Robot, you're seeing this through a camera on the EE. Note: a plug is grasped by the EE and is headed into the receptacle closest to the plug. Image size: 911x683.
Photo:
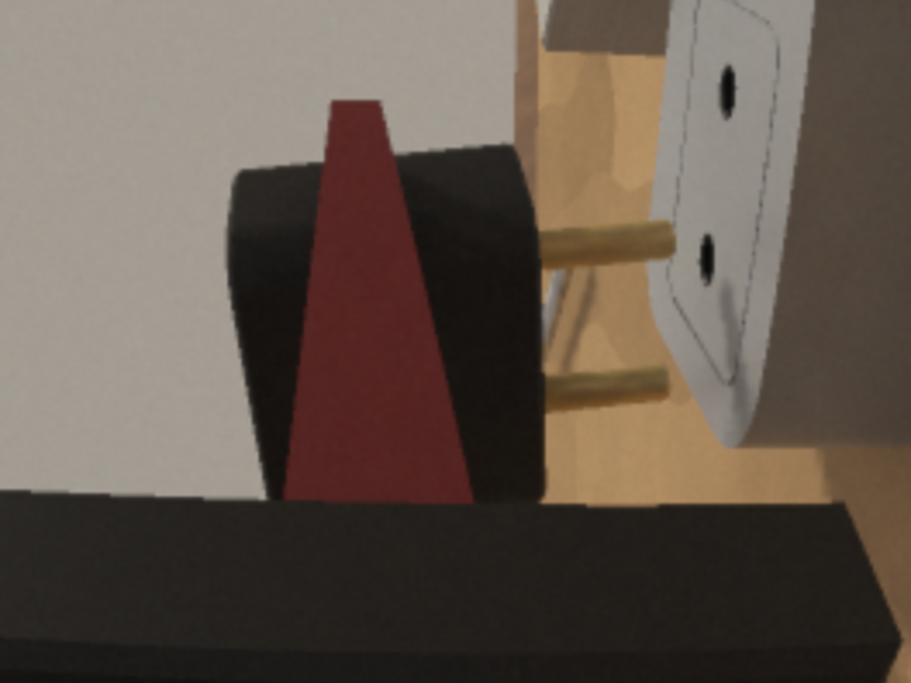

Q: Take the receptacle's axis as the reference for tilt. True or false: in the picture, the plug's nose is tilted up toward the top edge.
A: True

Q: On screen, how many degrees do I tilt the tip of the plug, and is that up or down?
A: 7°, down

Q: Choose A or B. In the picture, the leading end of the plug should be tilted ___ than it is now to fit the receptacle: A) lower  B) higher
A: A

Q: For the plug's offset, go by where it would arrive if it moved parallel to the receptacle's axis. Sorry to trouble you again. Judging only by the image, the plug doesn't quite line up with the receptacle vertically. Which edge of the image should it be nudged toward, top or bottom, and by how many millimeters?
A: Top, 14.9 mm

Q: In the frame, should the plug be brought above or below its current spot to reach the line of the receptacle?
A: Above

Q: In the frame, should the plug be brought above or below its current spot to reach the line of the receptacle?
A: Above

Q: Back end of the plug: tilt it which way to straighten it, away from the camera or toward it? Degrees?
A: Toward the camera, 3°

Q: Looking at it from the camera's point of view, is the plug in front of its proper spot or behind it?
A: behind

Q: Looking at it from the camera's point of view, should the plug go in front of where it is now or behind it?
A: front

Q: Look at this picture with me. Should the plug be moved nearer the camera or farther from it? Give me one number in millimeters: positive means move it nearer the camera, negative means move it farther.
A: +4.8 mm
